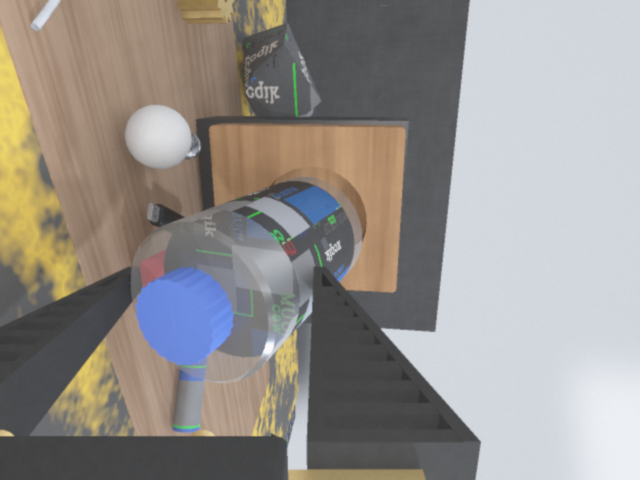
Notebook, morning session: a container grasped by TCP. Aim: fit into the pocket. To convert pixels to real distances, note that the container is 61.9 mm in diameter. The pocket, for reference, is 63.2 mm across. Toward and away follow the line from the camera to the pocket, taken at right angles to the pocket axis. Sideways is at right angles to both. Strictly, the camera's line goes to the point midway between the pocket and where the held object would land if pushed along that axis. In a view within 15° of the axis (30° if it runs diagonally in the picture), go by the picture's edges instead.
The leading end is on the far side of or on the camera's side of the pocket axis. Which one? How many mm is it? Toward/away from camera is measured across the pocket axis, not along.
2.0 mm to the far side
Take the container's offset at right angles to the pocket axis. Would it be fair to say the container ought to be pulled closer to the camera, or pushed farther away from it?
pulled
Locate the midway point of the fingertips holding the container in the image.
[227, 277]
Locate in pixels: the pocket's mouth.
[312, 221]
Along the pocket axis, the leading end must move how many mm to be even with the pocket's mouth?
12.2 mm
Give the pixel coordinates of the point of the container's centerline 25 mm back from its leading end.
[290, 244]
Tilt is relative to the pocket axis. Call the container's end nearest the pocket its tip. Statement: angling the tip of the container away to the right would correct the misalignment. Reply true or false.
false
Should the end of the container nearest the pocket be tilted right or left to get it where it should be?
left
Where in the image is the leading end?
[309, 231]
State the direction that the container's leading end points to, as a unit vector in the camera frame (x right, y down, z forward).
[0.37, -0.28, 0.89]
